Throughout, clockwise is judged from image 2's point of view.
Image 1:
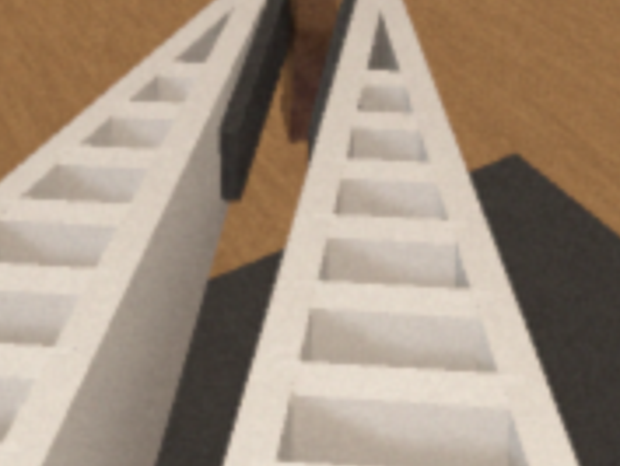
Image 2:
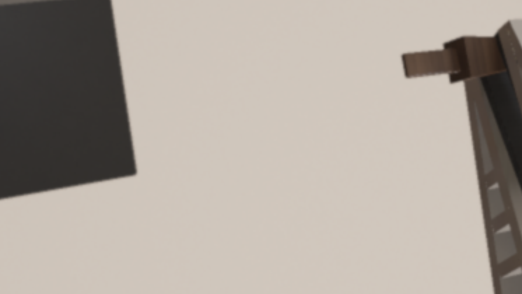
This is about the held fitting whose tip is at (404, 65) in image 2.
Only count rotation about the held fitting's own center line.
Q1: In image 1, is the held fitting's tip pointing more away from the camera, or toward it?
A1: away

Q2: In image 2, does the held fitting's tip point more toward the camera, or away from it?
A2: toward

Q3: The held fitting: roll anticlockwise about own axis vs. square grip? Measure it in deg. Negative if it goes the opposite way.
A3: -16.6
